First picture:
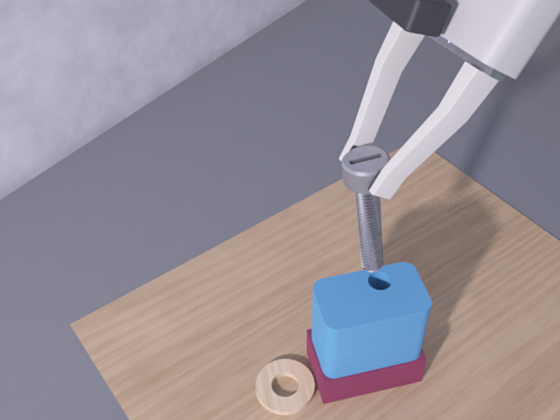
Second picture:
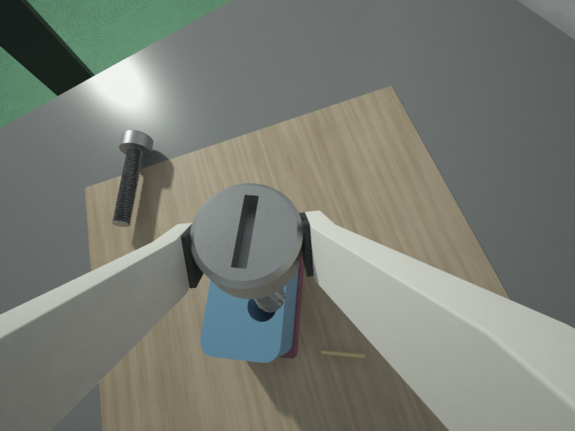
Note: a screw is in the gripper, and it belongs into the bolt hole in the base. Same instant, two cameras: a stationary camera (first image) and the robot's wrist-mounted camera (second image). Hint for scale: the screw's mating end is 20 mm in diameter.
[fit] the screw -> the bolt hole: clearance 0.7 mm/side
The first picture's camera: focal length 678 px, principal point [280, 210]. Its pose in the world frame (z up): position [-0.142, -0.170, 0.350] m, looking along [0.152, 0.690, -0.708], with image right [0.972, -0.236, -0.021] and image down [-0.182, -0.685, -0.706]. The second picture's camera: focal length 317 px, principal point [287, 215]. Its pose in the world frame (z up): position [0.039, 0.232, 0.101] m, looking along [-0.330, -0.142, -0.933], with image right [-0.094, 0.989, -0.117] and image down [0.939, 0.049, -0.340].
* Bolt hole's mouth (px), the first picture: [379, 280]
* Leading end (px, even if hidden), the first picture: [372, 264]
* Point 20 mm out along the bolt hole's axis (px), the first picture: [381, 266]
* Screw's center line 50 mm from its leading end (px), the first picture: [369, 223]
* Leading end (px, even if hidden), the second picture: [270, 297]
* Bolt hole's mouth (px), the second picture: [262, 306]
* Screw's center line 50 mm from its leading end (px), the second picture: [264, 279]
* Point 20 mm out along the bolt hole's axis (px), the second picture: [256, 303]
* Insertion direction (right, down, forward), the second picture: [0.12, 0.34, 0.93]
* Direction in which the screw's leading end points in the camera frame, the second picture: [0.02, 0.42, 0.91]
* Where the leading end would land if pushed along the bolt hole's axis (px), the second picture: [274, 299]
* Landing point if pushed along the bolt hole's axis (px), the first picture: [371, 275]

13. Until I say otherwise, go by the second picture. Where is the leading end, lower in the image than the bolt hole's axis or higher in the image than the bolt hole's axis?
Higher

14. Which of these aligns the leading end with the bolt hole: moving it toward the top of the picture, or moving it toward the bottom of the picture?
Down

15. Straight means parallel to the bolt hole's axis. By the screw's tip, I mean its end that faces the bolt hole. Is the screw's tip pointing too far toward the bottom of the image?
Yes

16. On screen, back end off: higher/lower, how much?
Higher, 5°

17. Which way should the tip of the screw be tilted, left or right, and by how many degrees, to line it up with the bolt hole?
Right, 6 degrees
